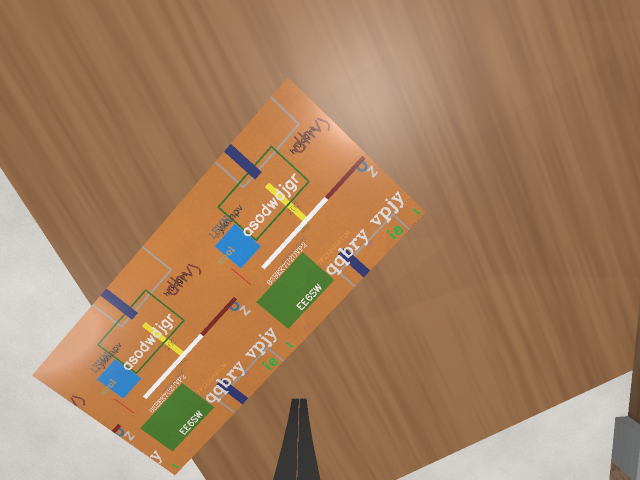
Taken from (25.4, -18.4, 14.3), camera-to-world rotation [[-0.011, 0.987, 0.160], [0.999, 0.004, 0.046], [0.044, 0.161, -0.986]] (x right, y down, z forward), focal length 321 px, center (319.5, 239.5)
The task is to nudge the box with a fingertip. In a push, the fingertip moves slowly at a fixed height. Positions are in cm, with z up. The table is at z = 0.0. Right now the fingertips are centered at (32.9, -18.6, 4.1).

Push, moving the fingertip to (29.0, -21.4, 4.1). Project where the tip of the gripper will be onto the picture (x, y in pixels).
(211, 297)

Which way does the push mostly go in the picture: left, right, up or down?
up

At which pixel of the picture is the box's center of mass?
(241, 274)

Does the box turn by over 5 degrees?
Yes.

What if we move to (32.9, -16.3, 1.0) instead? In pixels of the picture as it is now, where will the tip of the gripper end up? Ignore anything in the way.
(350, 359)

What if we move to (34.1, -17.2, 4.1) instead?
(336, 432)

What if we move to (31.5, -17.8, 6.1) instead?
(323, 409)
